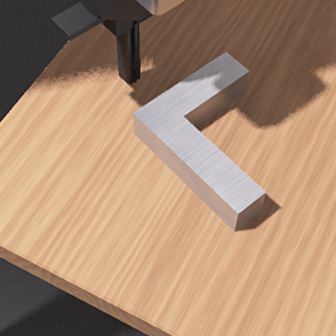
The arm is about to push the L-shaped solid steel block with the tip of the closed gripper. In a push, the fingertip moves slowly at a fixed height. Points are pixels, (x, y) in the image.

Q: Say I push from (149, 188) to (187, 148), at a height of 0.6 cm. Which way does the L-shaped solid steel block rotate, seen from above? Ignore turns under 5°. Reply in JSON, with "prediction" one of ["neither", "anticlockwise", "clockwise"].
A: {"prediction": "neither"}
